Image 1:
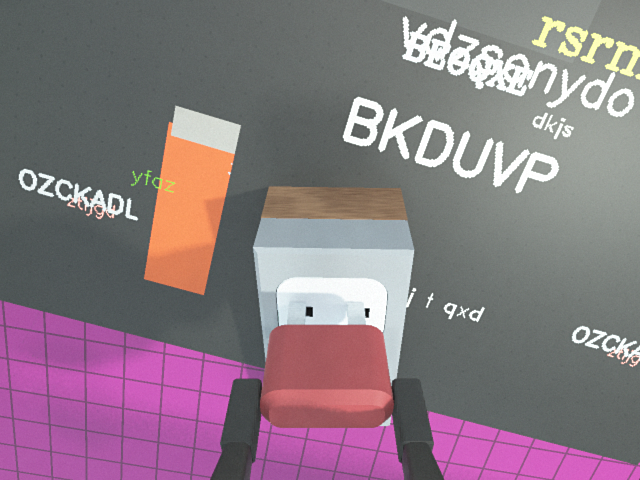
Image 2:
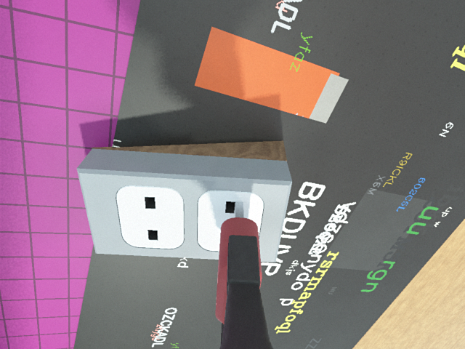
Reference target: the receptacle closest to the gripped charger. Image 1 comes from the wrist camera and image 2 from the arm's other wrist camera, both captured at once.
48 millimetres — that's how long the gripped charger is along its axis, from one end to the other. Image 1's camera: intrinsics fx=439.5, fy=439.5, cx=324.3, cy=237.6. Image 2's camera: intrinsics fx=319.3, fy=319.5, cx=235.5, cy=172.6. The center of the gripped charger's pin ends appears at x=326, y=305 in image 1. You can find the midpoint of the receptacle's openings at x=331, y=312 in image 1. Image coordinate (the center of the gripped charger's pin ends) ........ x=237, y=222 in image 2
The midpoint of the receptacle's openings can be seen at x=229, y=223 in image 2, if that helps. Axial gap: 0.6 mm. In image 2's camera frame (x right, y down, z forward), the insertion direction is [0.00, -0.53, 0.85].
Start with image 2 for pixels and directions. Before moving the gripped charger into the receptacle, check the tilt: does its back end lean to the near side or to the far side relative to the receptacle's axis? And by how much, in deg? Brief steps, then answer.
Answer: Tip at x=237, y=222
10 mm back along its center line: x=237, y=235
If it were straight, that would be at x=237, y=235
The difference has a component of 0.4 px to the far side
At about 1.49 px/mm, that's 0.4 / 1.49 = 0.3 mm
Its back end leans asin(0.3 / 10) = 2° that way, so its tip points to the near side
=> 2 deg to the far side
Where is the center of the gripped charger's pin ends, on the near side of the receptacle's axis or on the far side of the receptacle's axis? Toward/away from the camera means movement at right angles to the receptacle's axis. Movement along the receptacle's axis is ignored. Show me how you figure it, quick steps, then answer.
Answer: Image 2: tip at x=237, y=222, receptacle at x=229, y=223
Image 1: tip at x=326, y=305, receptacle at x=331, y=312
Let g be the gap along the axis, d the offset away from image 2's camera, and s the offset to the right in image 2
s ≈ 4.1 mm
In image 2 it looks -1.0 mm out along the axis: 0.66 g + 0.75 d - 0.01 s = -1.0
In image 1 it looks -2.0 mm across the axis (right is positive): 1.0 d - 0.08 s = -2.0
Solving: g = 0.4 mm, d = -1.7 mm
=> Near side
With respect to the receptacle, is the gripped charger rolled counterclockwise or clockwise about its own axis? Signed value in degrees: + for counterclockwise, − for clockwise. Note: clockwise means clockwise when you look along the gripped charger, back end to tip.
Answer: 0
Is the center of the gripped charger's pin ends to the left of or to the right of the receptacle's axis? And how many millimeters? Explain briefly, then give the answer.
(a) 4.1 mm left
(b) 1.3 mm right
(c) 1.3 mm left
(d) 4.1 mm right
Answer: Tip at x=237, y=222, receptacle at x=229, y=223
Gap along the axis ≈ 0.6 mm
Pushed straight in, it lands at x=237, y=221
Its miss has a component of 7.8 px right
Scale that way ≈ 1.89 px/mm
Offset = 7.8 / 1.89 = 4.1 mm
=> d
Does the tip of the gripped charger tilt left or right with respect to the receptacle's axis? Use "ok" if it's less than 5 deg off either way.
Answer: ok
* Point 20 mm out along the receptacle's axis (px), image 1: x=330, y=352
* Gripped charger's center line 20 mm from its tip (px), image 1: x=326, y=345
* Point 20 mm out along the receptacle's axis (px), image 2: x=228, y=251
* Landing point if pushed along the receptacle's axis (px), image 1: x=326, y=304
